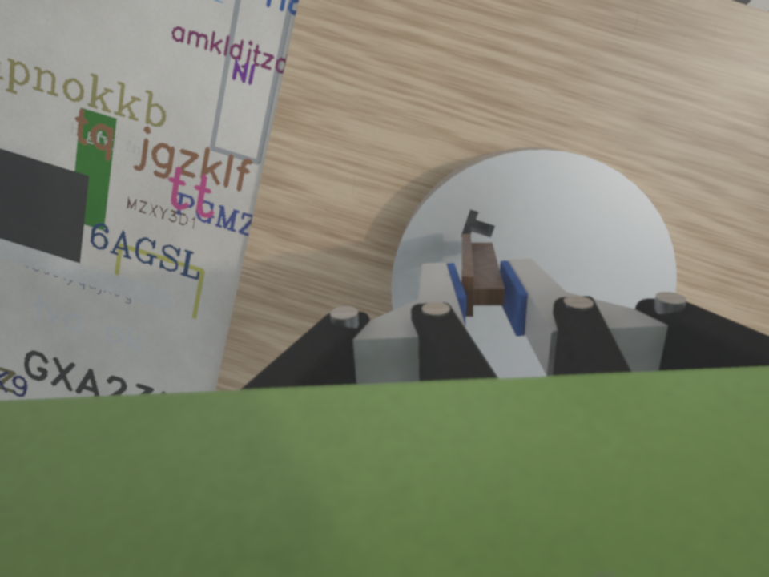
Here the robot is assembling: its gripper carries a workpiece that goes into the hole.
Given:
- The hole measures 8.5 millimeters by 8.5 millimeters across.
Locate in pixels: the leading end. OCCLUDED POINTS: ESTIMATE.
(477, 248)

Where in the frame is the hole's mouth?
(479, 227)

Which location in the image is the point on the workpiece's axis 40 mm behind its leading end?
(481, 290)

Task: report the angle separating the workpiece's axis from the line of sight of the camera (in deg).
12°

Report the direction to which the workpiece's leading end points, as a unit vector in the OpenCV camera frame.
[0.14, -0.28, 0.95]

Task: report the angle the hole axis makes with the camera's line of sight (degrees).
11°

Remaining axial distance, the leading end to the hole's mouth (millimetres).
Unclear when looking along the axis: probably 6 to 23 mm. A side view would help.

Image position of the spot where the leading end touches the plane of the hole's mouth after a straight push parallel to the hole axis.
(475, 240)

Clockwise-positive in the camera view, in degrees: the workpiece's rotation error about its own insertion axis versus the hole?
-19°

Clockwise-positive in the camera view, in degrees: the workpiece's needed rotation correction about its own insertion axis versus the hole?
19°

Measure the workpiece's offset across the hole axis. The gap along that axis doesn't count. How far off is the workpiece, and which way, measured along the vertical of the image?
4 mm toward the bottom

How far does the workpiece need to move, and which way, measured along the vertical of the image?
4 mm toward the top

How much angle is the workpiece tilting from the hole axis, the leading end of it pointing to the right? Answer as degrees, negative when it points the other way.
+2
